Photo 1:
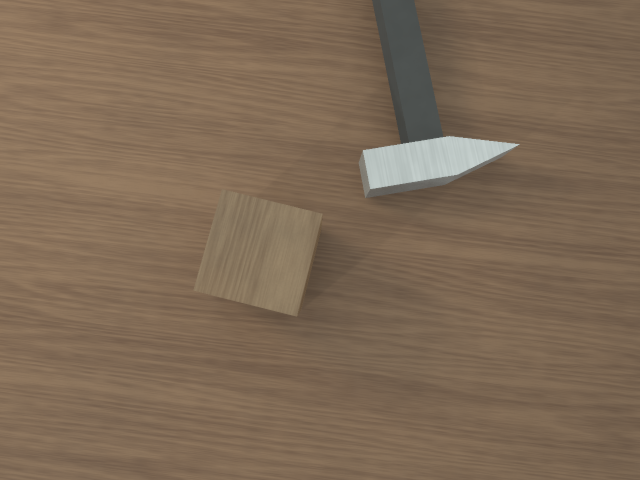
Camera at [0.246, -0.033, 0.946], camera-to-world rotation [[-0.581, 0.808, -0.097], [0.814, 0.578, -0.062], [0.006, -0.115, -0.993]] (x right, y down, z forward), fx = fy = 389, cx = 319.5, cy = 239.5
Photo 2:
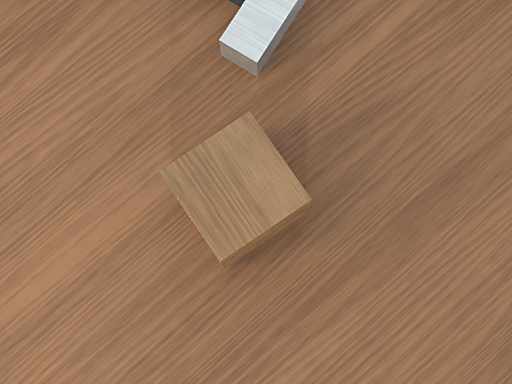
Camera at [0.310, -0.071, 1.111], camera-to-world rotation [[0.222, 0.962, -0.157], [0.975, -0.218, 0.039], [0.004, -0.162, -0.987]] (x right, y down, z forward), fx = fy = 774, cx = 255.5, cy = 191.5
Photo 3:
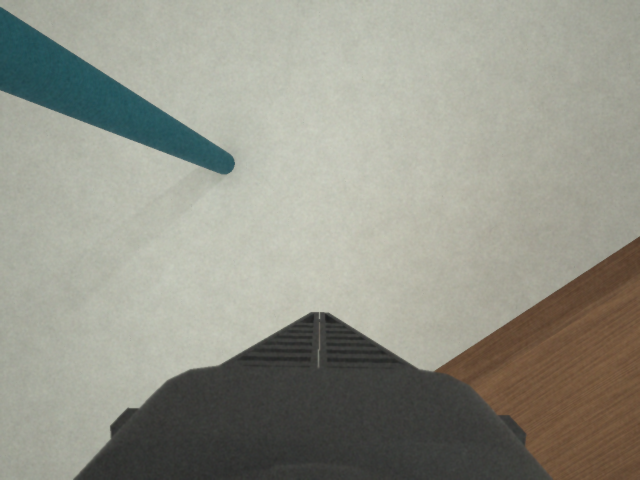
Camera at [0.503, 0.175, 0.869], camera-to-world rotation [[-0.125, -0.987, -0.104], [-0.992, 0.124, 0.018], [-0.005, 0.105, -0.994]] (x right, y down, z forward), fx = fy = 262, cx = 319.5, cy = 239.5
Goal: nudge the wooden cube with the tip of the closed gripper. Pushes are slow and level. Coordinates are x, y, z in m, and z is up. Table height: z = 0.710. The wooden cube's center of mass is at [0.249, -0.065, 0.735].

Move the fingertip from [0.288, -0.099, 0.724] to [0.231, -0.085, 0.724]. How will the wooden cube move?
It slides, and turns clockwise by about 25° (seen from above).
